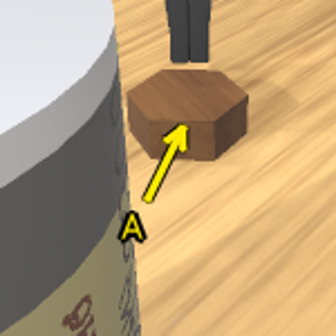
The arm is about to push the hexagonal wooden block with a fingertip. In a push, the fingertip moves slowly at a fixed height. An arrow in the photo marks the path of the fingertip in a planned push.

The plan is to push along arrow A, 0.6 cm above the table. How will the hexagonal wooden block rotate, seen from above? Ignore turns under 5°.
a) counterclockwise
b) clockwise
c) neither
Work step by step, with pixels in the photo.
The push goes from [147, 199] to [182, 128].
In the photo, it goes mostly up.
The center of mass is at [187, 112]. Projected to the push's height, it's at [187, 119].
The push's line passes through the center of mass.
Pushing up, through the center of mass, slides it with almost no turn.
Answer: c
